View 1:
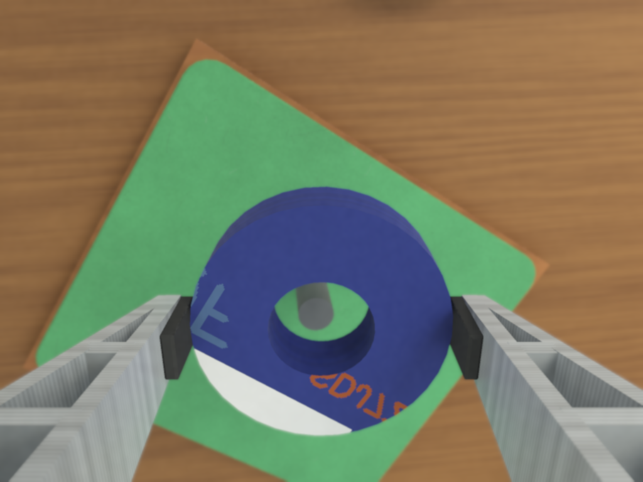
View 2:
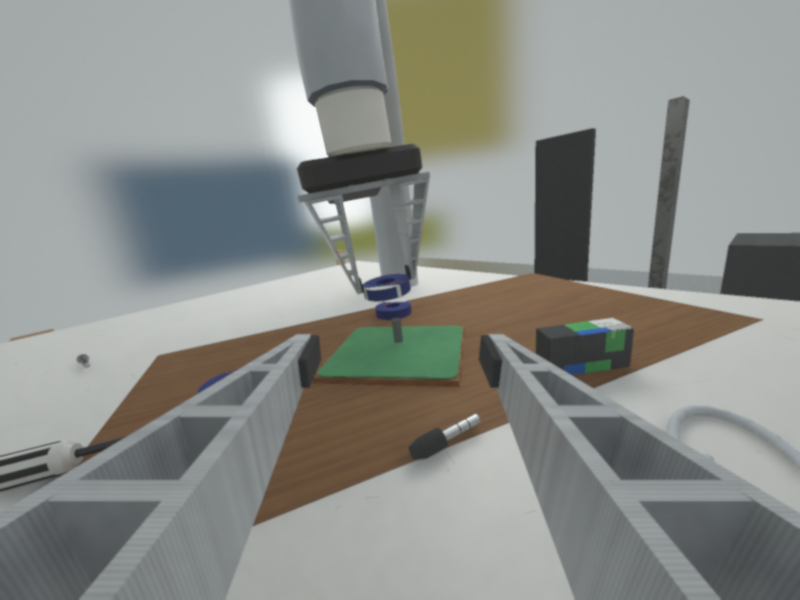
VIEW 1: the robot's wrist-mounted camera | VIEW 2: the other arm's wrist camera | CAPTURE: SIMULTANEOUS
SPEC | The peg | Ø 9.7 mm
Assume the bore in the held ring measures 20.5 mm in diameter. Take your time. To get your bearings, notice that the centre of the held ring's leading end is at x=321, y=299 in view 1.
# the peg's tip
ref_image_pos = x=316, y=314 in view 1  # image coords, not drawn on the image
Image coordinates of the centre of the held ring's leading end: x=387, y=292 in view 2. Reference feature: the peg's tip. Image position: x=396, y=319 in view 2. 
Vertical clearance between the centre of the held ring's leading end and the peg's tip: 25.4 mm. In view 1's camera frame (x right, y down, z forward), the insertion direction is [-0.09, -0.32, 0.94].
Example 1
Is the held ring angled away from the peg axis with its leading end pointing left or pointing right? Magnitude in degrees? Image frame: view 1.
right, 5.3°
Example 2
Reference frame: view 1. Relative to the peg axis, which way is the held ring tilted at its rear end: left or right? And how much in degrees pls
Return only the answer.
left, 5.3°
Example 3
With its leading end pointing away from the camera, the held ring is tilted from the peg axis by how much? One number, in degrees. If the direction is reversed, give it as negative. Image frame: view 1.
-1.5
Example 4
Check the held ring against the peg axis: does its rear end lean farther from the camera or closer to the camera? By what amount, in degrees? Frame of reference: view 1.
farther, 1.5°
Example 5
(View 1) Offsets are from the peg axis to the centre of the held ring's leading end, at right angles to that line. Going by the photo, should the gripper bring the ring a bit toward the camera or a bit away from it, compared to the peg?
A bit away from the camera, 16 mm.
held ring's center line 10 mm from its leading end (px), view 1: x=321, y=323
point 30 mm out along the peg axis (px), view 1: x=326, y=377
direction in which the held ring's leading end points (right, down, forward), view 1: [0.00, -0.36, 0.93]
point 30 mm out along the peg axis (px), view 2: x=392, y=291
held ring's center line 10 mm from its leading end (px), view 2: x=386, y=283
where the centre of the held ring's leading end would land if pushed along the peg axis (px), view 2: x=390, y=315
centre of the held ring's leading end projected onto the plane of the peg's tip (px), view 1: x=313, y=257
